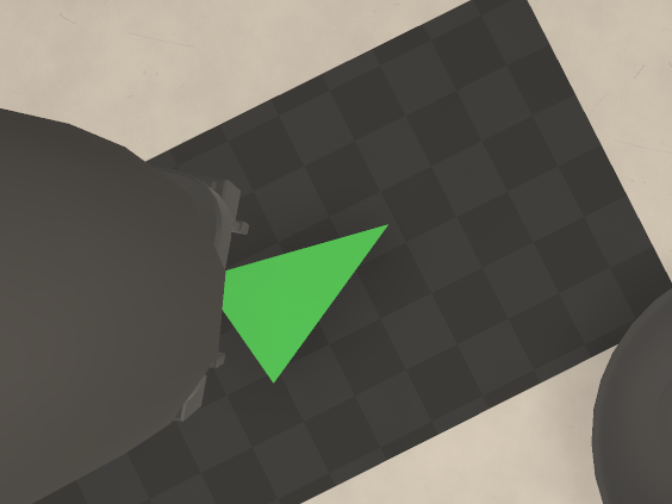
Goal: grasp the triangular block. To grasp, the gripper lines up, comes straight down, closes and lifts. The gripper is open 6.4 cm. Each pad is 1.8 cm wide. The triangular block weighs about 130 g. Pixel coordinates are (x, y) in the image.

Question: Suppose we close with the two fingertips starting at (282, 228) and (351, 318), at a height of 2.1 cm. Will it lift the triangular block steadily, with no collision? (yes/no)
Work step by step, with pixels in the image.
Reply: Way in: clear.
The fingers overlap it by 2.3 cm from their tips.
Width at the pads: 3.8 cm
Once gripped, the pads press on it about 20° from head-on.
Weight: about 130 g
Center of mass: (290, 294), 1.9 cm horizontally from the middle of where it's gripped
The pads can hold that.
Answer: yes
